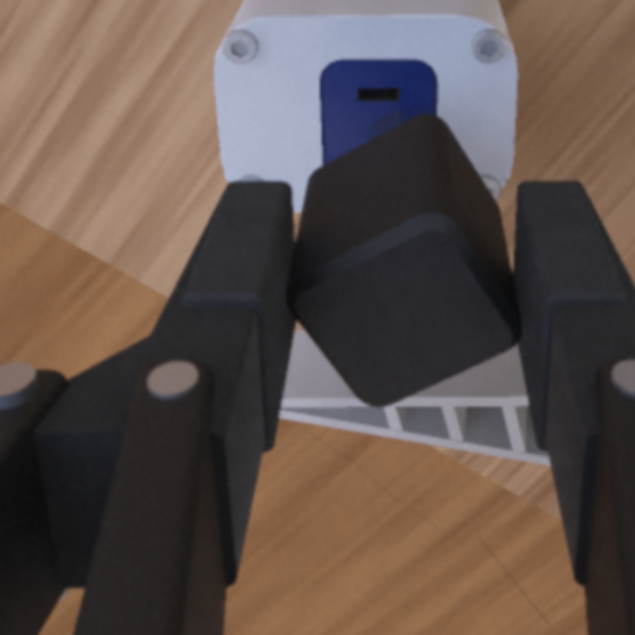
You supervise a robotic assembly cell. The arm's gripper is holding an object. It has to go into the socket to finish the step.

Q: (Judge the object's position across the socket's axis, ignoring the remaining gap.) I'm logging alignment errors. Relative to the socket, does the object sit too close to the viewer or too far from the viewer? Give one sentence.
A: It sits too far from the viewer.
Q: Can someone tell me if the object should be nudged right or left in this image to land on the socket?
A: It should be nudged left.
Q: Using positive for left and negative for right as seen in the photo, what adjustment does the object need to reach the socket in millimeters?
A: +4.7 mm
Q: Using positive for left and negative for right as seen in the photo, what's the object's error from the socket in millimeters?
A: -4.7 mm
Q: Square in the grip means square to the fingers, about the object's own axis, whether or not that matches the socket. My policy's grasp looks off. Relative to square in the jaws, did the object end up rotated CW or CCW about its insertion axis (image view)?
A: CCW
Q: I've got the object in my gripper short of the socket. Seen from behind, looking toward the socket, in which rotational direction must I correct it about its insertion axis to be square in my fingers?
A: Clockwise
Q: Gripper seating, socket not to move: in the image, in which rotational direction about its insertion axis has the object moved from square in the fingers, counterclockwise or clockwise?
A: Counterclockwise
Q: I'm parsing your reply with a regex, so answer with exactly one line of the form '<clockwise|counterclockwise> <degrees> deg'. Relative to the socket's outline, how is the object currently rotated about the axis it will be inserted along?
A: counterclockwise 30 deg
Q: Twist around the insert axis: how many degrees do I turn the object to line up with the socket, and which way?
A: 30°, clockwise
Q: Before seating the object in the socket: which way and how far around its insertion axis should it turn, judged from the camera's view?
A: clockwise 30°
